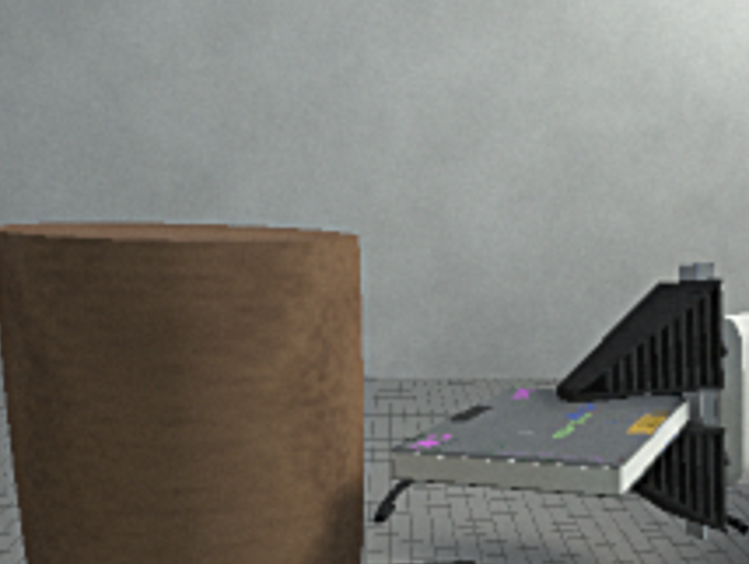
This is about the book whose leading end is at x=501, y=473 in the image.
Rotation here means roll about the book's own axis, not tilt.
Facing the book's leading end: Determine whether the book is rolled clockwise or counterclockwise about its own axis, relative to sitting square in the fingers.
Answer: clockwise
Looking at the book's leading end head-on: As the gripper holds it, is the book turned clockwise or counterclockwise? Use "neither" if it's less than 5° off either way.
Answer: neither
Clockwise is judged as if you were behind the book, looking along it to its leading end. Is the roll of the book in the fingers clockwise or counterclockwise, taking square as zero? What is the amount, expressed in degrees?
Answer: counterclockwise, 3.8°
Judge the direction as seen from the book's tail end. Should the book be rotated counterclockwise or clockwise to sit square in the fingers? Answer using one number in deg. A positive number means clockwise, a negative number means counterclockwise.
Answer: 3.8
